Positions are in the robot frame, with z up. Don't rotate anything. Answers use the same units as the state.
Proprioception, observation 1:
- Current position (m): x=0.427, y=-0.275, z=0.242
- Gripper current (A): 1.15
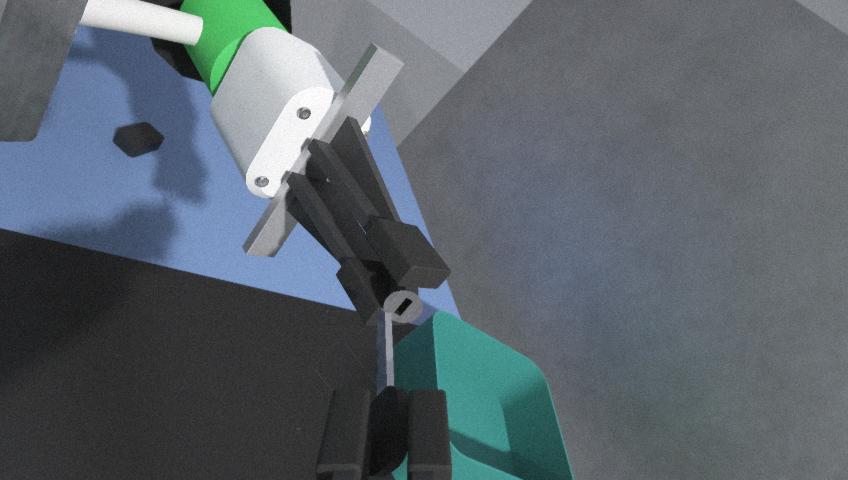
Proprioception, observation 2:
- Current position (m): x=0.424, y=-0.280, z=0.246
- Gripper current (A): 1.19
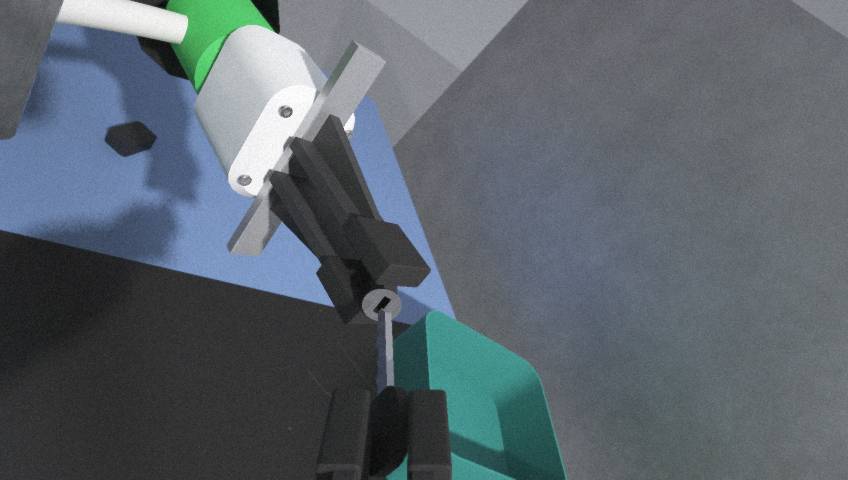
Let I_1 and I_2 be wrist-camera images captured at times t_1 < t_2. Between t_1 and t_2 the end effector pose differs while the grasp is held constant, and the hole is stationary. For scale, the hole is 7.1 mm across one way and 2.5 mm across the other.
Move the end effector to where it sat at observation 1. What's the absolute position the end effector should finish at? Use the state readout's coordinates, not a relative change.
x=0.427, y=-0.275, z=0.242
